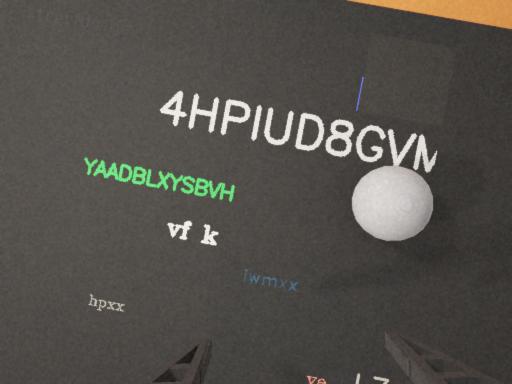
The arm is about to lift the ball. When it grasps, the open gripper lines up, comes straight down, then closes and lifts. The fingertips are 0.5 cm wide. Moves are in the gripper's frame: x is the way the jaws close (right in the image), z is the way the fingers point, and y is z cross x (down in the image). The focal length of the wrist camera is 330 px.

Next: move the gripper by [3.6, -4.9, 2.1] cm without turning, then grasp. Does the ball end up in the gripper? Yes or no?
Yes

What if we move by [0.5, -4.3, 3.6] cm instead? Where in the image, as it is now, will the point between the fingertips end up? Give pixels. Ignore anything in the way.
[295, 216]

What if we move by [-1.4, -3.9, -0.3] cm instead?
[255, 237]
